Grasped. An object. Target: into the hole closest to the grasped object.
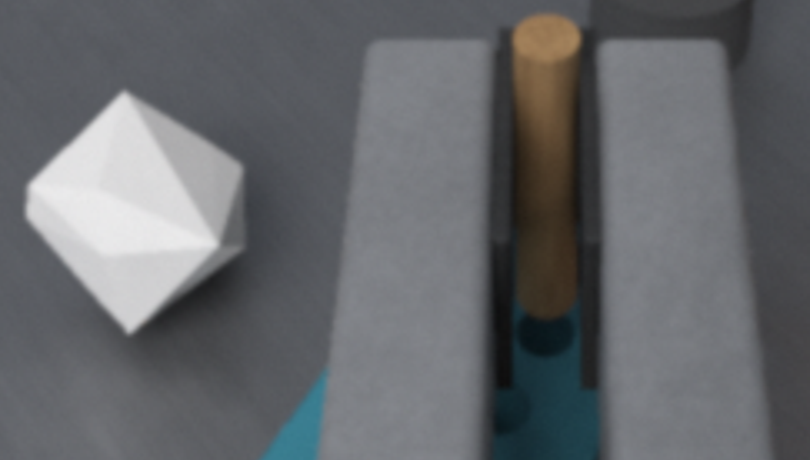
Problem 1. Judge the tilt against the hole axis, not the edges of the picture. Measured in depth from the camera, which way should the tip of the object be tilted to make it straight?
Toward the camera
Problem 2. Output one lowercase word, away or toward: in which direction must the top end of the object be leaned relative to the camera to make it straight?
away
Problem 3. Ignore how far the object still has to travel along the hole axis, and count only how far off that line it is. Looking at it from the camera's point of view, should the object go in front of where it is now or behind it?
behind
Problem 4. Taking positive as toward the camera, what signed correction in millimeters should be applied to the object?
-2.9 mm
